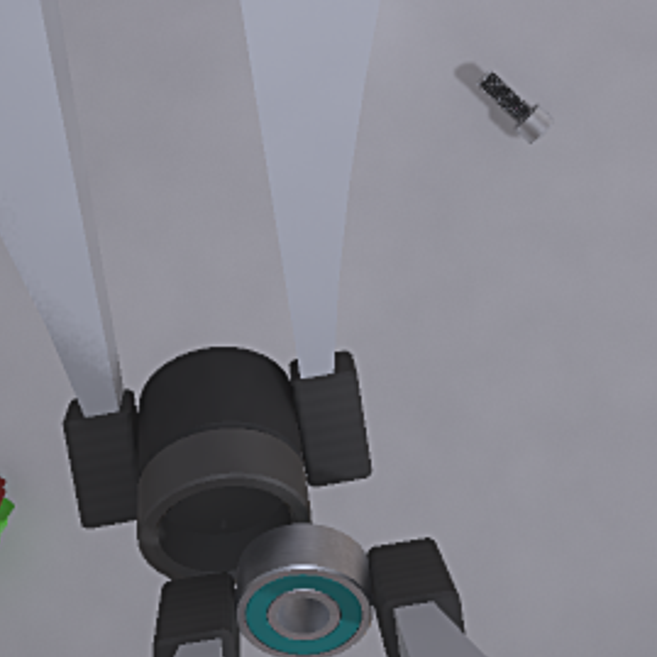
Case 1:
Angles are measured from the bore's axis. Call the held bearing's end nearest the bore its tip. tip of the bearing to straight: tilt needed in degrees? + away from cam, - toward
-5.8°
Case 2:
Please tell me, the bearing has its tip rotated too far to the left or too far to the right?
Too far to the right.
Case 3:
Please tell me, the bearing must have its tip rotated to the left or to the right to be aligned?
To the left.
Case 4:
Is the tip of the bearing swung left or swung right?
It's swung right.
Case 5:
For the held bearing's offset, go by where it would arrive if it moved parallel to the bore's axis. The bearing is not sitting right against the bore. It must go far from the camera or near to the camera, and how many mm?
Near to the camera, by 4.5 mm.
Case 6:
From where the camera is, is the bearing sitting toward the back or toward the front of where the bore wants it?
back
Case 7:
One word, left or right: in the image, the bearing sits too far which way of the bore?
right
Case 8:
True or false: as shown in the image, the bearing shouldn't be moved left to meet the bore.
False
